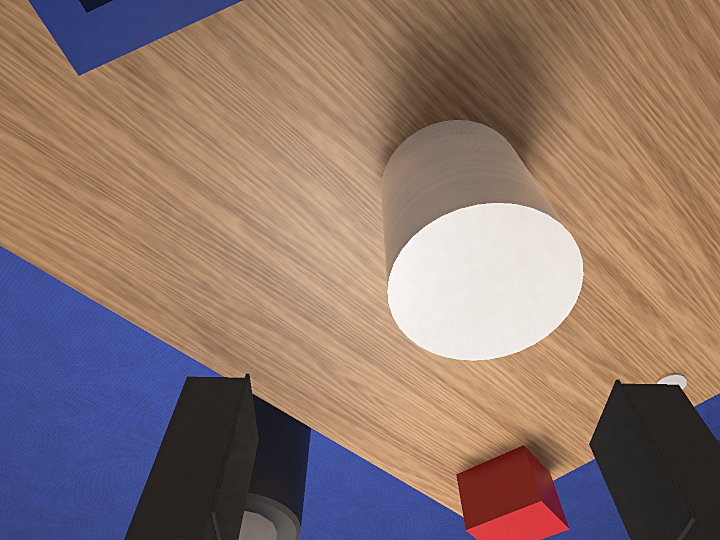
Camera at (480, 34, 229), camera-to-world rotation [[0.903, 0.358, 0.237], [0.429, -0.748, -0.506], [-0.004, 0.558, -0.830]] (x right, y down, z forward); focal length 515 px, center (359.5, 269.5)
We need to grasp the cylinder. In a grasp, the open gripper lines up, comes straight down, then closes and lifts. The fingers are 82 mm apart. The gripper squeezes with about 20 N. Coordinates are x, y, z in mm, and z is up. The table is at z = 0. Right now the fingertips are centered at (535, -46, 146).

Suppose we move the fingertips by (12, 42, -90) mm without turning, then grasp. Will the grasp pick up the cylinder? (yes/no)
no

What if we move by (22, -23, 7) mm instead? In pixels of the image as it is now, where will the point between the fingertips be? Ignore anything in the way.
(460, 510)

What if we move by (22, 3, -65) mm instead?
(467, 276)

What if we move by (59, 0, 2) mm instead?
(625, 481)
